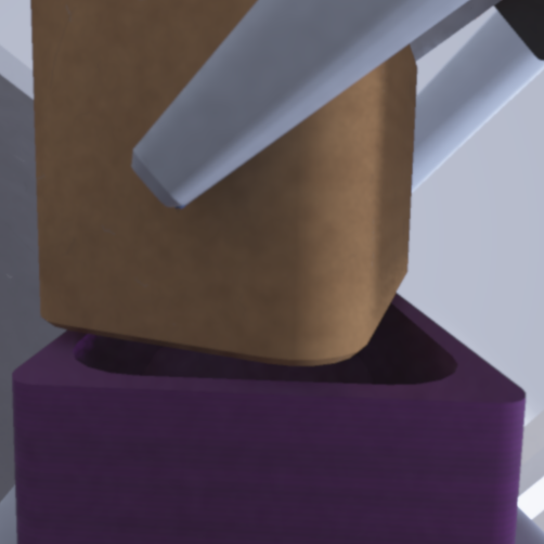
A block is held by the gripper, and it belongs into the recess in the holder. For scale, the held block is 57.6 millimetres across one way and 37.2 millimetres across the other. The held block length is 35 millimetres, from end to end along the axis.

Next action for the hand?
Roll the block 21° anticlockwise, as seen from its rear end. Then slide it straight in.
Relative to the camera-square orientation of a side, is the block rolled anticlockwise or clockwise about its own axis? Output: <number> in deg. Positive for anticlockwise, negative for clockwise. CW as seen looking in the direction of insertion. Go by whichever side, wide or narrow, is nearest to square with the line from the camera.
-20
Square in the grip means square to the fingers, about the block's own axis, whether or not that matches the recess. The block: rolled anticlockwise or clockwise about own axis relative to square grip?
clockwise
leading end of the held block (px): (260, 290)
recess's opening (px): (259, 302)
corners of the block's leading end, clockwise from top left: (21, 322), (228, 256), (406, 270), (342, 375)
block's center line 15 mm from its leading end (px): (262, 187)
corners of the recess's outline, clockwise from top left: (43, 372), (164, 267), (355, 271), (490, 388)
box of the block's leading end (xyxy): [21, 256, 406, 375]
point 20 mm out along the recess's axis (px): (262, 166)
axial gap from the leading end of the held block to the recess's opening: 2 mm
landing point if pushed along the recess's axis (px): (260, 303)
